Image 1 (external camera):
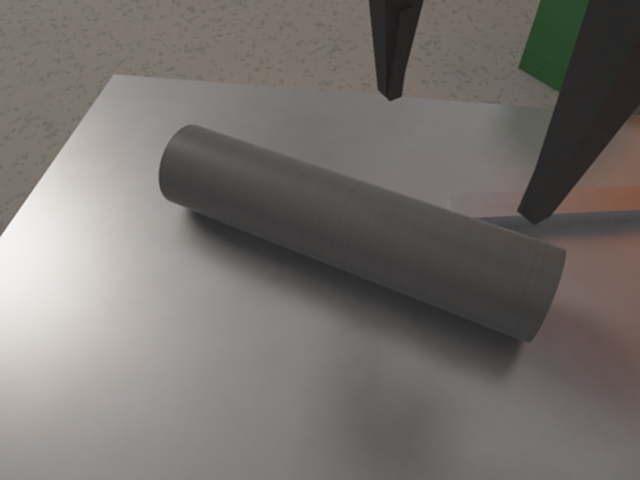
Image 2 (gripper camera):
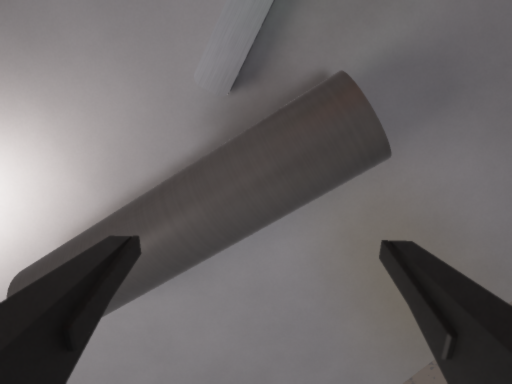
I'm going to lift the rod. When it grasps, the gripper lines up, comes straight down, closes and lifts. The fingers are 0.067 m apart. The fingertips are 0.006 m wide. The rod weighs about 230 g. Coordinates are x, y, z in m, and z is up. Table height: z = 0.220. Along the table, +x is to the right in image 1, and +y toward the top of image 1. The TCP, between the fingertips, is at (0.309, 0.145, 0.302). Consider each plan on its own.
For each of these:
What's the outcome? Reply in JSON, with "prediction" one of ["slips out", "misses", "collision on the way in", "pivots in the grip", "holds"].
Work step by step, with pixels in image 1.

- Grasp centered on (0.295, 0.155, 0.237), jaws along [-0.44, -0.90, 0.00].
Open fingertips: (360, 297) and (414, 196)
Their height above the table: 0.017 m
Way in: clear.
The fingers overlap it by 0.025 m from their tips.
Width at the pads: 0.041 m
Once gripped, the pads press on it head-on.
Weight: about 230 g
Center of mass: (346, 222), 0.022 m horizontally from the middle of where it's gripped
The pads can hold that.
Answer: {"prediction": "holds"}

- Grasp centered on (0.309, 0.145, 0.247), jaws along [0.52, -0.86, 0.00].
Open fingertips: (382, 199) and (480, 302)
Their height above the table: 0.027 m
Way in: a finger hits the rod at (379, 186).
Answer: {"prediction": "collision on the way in"}

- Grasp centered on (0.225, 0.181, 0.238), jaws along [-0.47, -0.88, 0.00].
Open fingertips: (203, 245) and (279, 159)
Their height above the table: 0.018 m
Way in: clear.
The fingers overlap it by 0.024 m from their tips.
Width at the pads: 0.041 m
Once gripped, the pads press on it head-on.
Weight: about 230 g
Center of mass: (346, 222), 0.052 m horizontally from the middle of where it's gripped
The pads can hold that.
Answer: {"prediction": "holds"}

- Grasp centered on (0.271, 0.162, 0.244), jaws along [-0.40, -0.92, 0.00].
Open fingertips: (308, 276) and (364, 176)
Their height above the table: 0.024 m
Way in: clear.
The fingers overlap it by 0.018 m from their tips.
Width at the pads: 0.041 m
Once gripped, the pads press on it about 10° from head-on.
Weight: about 230 g
Center of mass: (346, 222), 0.004 m horizontally from the middle of where it's gripped
The pads can hold that.
Answer: {"prediction": "holds"}
